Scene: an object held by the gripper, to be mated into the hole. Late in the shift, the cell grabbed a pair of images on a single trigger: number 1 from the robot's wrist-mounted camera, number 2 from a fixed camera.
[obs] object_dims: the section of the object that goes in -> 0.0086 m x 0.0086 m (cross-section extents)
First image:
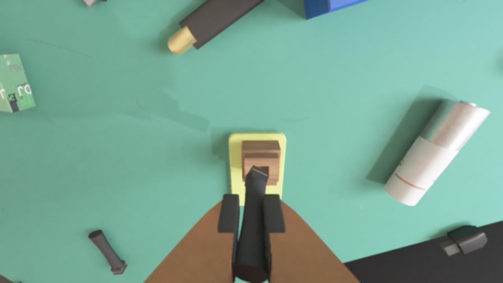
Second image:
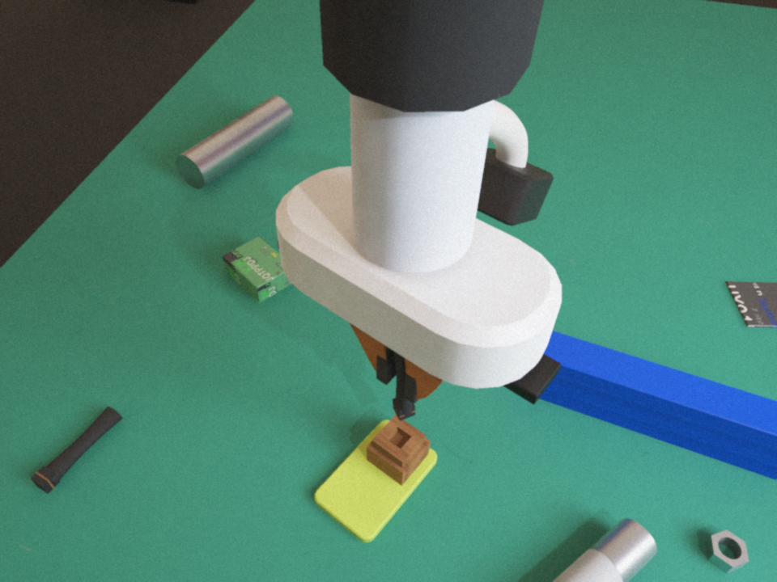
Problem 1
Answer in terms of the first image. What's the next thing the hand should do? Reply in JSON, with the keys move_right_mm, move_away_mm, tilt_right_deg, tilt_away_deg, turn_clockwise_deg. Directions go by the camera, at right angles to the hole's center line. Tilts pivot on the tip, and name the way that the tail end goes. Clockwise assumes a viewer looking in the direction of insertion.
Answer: {"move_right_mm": 2.7, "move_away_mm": 7.7, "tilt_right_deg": 4, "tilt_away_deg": 0, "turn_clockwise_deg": -28}

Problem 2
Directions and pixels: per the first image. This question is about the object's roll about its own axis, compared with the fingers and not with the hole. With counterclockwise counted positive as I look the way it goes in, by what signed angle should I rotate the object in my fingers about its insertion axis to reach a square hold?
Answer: 28°

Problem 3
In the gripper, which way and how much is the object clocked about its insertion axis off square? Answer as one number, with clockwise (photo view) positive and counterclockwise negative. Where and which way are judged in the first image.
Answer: 28°
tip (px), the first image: (256, 173)
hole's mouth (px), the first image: (261, 172)
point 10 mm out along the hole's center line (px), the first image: (262, 183)
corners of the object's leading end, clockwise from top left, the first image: (253, 164), (267, 171), (259, 182), (246, 176)
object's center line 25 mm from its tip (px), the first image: (254, 209)
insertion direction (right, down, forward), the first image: [0.00, -0.45, 0.90]
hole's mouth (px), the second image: (399, 437)
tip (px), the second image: (404, 412)
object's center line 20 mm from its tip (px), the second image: (403, 388)
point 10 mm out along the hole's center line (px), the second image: (399, 427)
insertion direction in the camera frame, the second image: [-0.03, 0.69, 0.72]
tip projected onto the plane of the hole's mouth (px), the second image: (403, 424)
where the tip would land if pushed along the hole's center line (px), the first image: (256, 161)

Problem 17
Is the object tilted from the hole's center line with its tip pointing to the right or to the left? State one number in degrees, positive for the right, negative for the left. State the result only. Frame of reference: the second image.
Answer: 3
